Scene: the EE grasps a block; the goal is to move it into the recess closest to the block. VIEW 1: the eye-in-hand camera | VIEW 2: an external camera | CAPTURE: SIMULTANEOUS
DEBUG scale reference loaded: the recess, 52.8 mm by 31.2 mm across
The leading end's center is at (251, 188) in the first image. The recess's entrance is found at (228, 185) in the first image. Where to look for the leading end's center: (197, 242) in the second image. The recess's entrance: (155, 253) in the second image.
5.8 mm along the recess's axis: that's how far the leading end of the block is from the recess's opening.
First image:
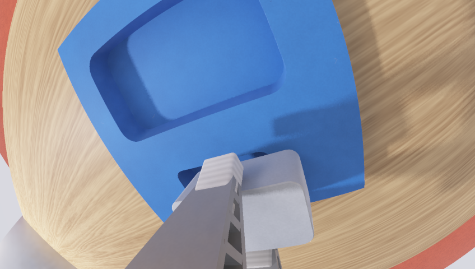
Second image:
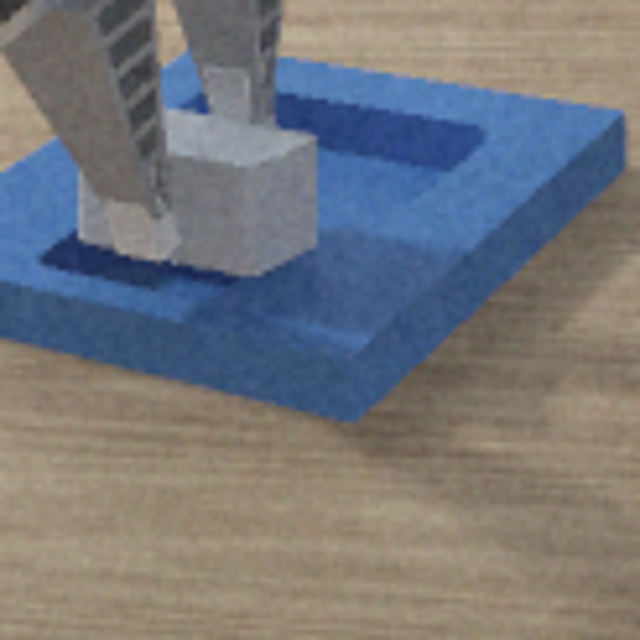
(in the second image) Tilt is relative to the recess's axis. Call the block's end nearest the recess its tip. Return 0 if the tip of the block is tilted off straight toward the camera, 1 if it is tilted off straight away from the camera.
0

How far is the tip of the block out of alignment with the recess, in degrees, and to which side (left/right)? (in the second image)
6.7 degrees, left

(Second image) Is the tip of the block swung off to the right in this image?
No.

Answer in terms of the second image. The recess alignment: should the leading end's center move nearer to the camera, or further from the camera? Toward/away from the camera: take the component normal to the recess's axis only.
further

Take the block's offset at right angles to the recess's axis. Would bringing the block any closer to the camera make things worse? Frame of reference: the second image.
Yes
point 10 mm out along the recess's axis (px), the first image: (224, 199)
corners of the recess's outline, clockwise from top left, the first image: (174, 172), (267, 149), (285, 196), (200, 210)
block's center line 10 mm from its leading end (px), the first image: (247, 201)
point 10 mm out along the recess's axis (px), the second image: (150, 216)
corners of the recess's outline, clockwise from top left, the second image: (28, 263), (105, 208), (281, 244), (208, 303)
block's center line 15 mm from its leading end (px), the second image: (197, 181)
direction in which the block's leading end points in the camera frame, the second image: [-0.01, 0.96, 0.26]
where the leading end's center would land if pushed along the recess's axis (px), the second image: (200, 263)
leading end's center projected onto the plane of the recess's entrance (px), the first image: (252, 180)
